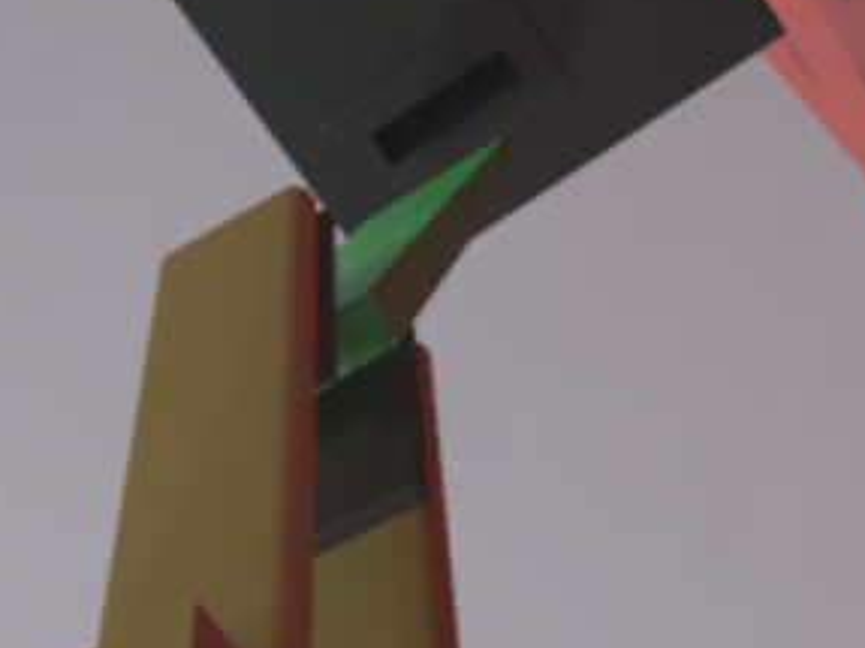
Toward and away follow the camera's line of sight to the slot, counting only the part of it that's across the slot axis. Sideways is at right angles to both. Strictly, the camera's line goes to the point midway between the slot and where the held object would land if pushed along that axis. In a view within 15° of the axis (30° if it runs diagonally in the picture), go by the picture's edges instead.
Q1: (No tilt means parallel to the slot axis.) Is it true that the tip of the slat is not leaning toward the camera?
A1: Yes
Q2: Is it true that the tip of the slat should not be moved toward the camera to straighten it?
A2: No
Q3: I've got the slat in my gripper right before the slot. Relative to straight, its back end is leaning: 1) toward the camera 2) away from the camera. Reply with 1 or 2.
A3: 1
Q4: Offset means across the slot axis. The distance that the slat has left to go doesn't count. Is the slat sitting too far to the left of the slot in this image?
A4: Yes
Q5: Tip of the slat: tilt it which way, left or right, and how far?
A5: 11° to the left
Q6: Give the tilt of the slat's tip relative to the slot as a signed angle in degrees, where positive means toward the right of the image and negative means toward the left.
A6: +11°
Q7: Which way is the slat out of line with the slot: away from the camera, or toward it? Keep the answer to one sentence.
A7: It is out of line away from the camera.
